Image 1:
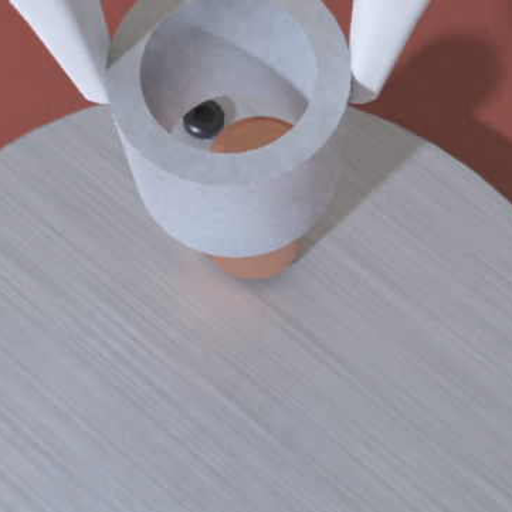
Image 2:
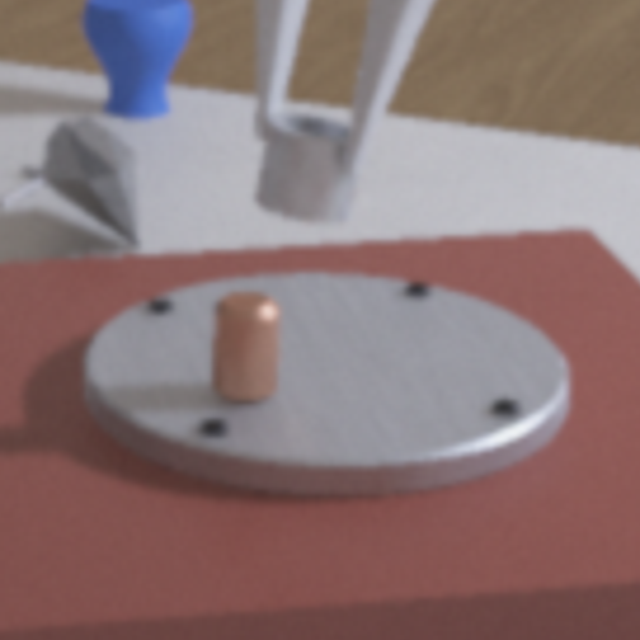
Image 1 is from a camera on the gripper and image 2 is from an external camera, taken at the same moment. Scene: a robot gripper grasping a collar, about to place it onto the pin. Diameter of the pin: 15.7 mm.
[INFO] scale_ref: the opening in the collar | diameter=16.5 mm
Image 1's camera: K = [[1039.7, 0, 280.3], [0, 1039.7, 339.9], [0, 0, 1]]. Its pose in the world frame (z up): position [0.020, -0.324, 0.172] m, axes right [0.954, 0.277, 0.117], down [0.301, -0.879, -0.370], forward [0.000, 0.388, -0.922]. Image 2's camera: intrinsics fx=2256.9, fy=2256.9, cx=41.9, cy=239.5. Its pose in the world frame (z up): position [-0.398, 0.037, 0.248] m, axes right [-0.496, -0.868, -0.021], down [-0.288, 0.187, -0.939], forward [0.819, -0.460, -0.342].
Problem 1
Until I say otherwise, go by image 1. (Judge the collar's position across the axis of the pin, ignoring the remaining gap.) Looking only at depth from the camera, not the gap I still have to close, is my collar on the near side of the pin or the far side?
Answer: It's on the near side.
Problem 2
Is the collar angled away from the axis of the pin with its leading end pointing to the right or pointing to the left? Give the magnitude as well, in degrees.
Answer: Right, 6°
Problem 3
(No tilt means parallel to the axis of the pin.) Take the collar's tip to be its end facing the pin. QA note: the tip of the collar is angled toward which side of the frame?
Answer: Right
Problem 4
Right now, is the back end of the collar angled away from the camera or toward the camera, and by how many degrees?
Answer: Toward the camera, 8 degrees
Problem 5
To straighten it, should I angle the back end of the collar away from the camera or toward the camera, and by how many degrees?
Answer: Away from the camera, 8 degrees
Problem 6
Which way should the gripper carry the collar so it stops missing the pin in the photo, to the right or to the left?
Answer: It should carry it to the right.
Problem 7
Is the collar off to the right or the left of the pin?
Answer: It's off to the left.
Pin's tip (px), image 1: (266, 157)
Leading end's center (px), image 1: (237, 161)
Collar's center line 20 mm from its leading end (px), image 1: (228, 72)
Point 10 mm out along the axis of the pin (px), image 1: (274, 115)
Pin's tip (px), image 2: (246, 300)
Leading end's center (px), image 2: (301, 207)
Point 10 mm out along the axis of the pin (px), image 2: (246, 260)
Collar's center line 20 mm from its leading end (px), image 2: (318, 127)
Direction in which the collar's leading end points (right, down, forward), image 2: [-0.15, 0.93, 0.32]
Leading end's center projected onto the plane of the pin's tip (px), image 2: (300, 289)
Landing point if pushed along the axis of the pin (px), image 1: (224, 245)
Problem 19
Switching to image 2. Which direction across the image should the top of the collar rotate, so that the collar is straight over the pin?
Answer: Left
